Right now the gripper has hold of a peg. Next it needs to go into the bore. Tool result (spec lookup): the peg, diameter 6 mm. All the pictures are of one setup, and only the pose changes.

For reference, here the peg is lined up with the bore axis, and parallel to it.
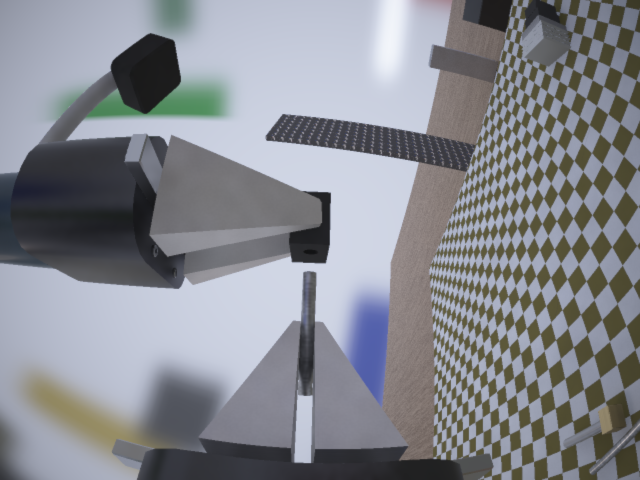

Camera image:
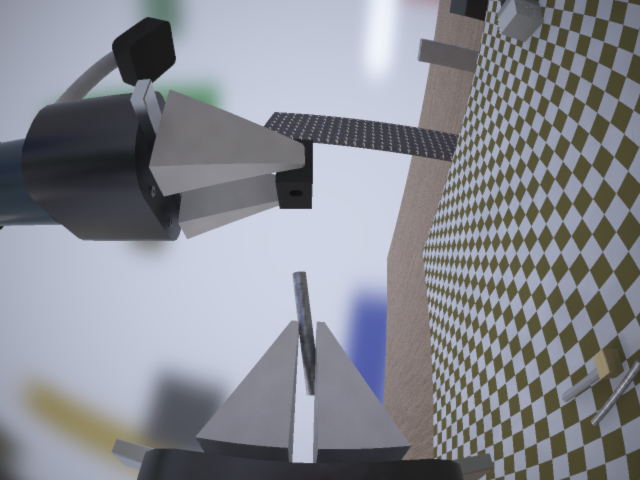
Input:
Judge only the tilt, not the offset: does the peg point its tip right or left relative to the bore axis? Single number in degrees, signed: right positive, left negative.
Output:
-7

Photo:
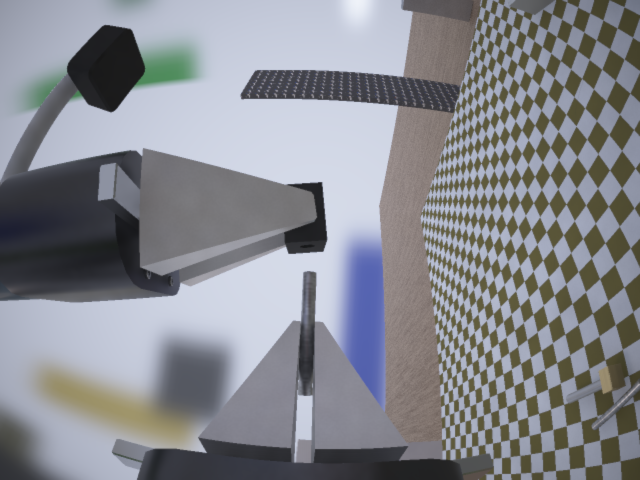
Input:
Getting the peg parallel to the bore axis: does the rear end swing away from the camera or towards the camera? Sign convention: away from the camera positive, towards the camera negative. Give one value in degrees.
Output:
9
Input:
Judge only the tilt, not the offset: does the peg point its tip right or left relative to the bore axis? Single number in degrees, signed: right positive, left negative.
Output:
7

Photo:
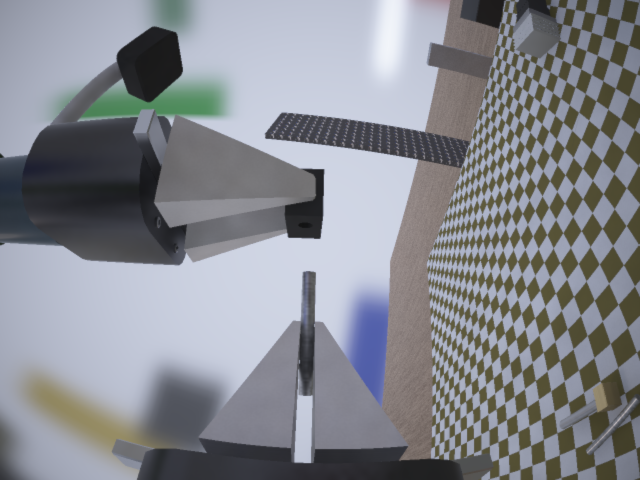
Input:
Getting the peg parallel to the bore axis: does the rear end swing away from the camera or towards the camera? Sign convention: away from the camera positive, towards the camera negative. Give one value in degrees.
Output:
0
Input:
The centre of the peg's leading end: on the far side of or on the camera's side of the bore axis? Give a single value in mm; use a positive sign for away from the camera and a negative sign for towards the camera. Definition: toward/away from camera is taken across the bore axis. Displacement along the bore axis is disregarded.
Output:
-3.2
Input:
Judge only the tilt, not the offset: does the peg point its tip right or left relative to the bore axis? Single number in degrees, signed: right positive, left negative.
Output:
0

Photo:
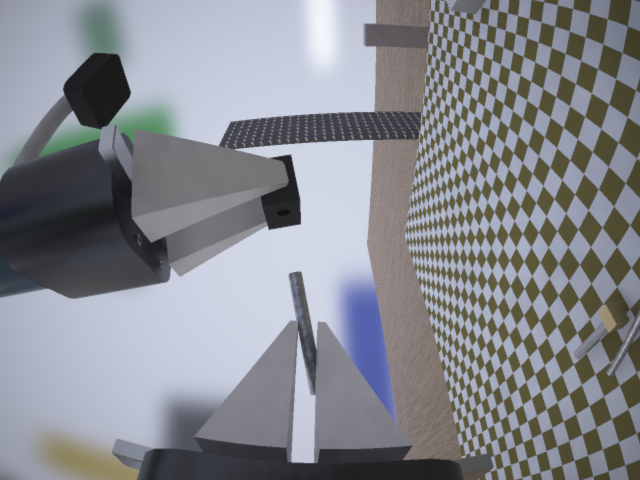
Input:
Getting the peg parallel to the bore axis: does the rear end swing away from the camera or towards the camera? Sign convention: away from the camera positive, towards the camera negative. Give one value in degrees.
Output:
0
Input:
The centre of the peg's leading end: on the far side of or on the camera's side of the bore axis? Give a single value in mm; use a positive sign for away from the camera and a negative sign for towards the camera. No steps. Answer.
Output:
-0.2
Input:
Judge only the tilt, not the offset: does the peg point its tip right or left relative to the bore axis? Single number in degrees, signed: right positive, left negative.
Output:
1
